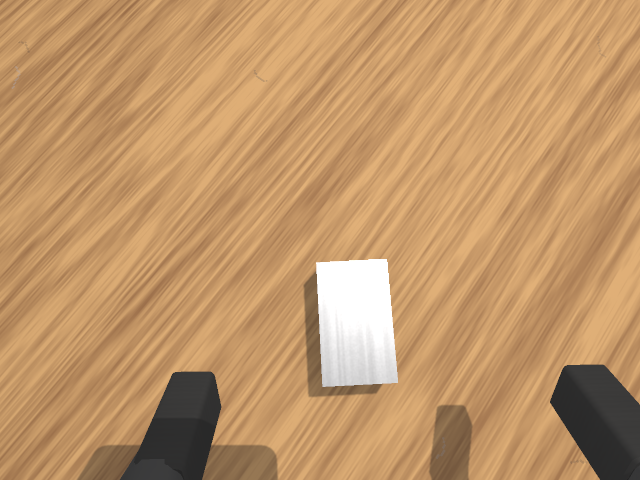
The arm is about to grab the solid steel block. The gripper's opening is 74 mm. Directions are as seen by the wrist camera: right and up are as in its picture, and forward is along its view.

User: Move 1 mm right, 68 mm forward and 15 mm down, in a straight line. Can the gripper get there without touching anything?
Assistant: No

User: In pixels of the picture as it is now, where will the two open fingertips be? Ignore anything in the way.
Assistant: (265, 359) and (450, 355)

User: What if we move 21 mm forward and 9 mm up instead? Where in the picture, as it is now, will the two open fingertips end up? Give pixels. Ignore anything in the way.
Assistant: (239, 326) and (506, 321)
